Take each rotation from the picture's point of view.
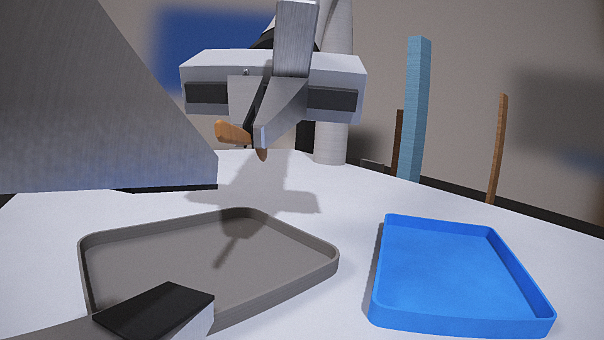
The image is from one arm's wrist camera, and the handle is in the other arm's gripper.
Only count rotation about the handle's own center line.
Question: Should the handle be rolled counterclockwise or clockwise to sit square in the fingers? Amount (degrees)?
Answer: 13 deg clockwise
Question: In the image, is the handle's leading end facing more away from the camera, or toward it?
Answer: toward
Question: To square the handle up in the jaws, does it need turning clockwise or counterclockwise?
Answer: clockwise
